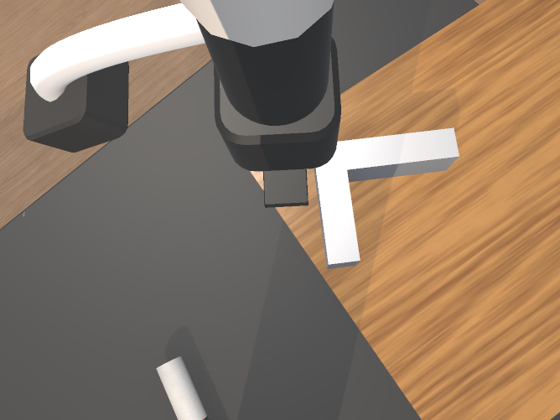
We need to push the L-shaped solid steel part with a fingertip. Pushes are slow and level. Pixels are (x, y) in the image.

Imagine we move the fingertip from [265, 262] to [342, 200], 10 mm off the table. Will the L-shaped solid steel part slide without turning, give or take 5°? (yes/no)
yes
